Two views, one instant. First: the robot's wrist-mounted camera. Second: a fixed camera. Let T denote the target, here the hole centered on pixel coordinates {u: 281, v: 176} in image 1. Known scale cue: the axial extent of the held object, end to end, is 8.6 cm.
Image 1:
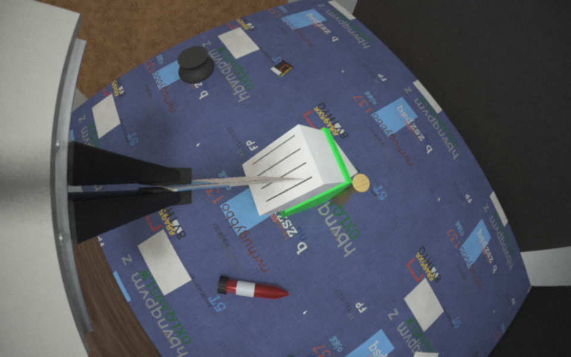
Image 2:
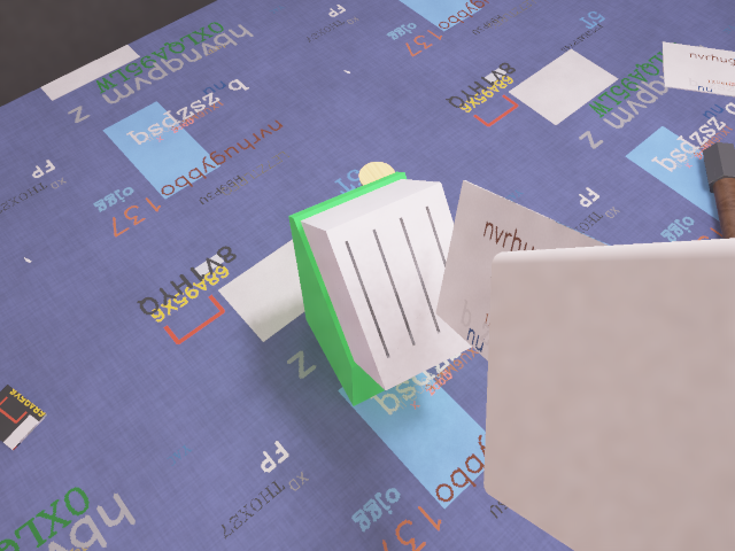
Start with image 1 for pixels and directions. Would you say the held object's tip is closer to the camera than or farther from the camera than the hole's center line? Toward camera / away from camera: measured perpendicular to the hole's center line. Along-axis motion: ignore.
Closer
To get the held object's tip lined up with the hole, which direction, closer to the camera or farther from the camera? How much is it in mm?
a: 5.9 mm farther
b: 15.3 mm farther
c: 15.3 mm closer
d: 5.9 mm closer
b
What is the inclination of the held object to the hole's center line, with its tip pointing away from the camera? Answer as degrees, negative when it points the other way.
-10
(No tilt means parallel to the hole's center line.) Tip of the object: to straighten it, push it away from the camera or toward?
Away
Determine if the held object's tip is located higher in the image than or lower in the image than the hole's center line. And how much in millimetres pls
Lower, 0.7 mm
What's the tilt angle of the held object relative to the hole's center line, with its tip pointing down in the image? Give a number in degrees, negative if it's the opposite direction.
-1
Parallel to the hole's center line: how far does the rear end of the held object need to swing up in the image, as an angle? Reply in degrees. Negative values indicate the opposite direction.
1
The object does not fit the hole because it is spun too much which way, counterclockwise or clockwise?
clockwise
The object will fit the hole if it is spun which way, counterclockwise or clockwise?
counterclockwise
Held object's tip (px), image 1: [278, 177]
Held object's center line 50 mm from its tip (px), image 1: [216, 182]
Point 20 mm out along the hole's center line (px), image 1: [266, 177]
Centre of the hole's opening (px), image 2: [420, 277]
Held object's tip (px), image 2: [449, 248]
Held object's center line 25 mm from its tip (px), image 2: [482, 271]
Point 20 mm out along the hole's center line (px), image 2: [441, 286]
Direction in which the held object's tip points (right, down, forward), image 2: [-0.34, -0.35, 0.87]
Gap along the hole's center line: 23.8 mm
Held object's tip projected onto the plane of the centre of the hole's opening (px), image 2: [423, 241]
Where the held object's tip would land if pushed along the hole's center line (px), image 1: [296, 176]
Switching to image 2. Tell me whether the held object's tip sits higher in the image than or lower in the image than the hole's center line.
Higher
